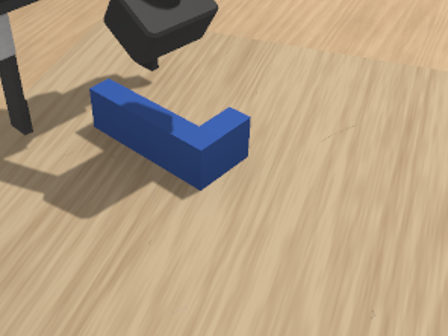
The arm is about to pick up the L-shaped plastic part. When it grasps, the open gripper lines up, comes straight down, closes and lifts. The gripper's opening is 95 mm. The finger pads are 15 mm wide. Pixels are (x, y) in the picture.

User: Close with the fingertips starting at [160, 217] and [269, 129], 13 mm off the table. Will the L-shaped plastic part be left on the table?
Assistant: Yes.
